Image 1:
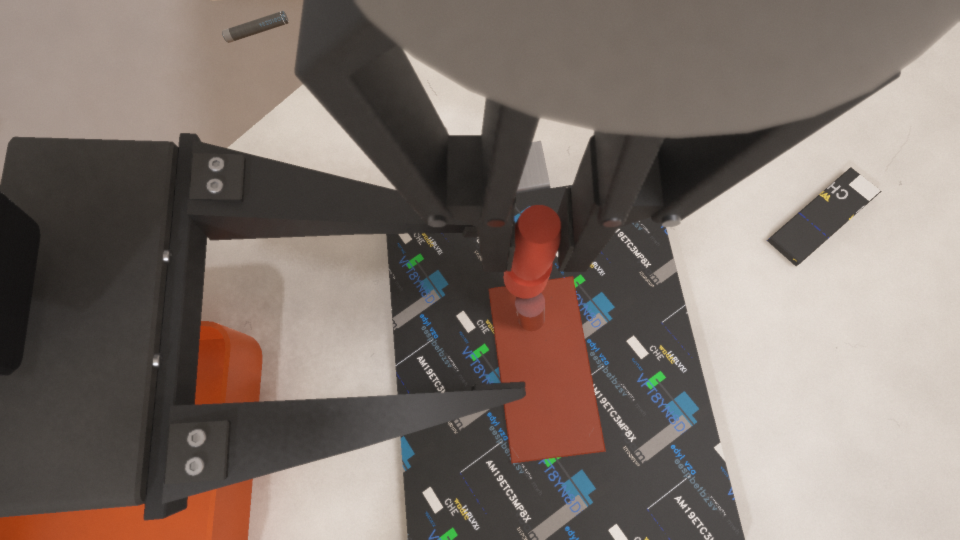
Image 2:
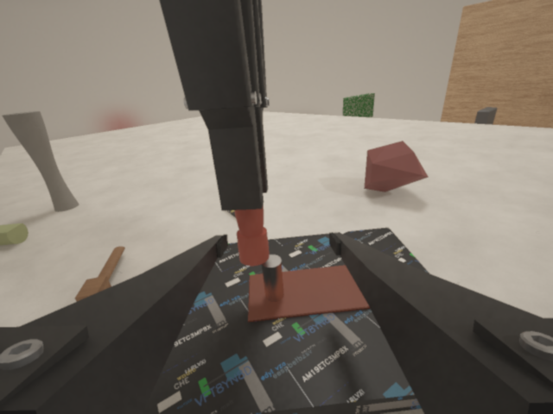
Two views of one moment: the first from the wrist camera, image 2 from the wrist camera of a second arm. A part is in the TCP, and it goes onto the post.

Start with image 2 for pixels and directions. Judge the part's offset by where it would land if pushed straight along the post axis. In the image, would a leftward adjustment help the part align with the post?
No
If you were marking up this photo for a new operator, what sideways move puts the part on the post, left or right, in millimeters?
Right, 9.8 mm
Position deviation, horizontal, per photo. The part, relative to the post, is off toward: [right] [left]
Left
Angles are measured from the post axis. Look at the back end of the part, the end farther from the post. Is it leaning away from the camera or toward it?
Away
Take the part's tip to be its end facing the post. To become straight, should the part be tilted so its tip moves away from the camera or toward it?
It should be tilted so its tip moves away from the camera.
